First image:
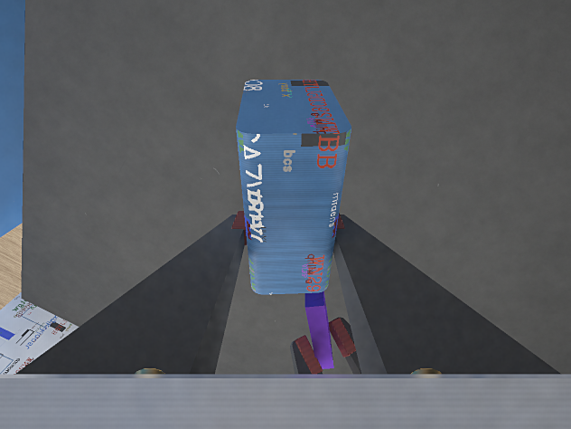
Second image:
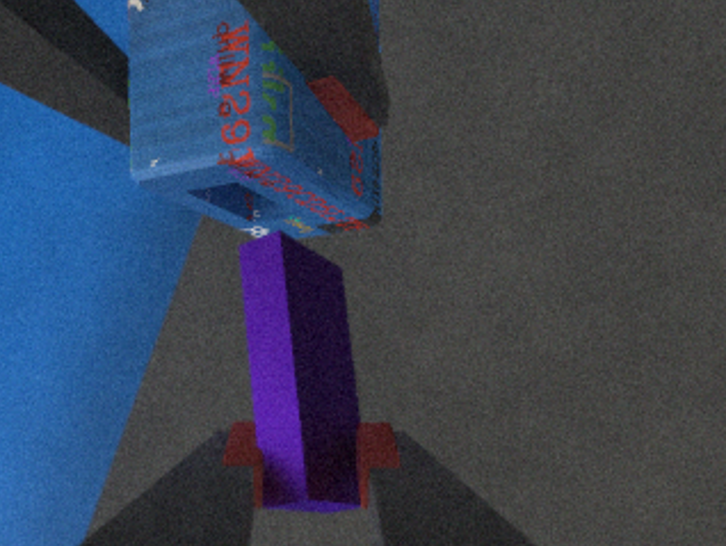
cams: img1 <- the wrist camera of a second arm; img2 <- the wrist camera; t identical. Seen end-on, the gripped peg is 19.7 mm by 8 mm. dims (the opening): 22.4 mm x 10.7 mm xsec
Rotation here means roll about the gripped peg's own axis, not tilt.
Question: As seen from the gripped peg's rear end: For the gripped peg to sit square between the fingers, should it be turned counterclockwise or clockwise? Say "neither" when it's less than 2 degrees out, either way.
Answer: clockwise

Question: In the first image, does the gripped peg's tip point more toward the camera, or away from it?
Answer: toward

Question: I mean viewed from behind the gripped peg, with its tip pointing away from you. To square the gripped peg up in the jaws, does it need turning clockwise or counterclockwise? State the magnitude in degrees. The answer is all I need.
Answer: clockwise, 32 degrees
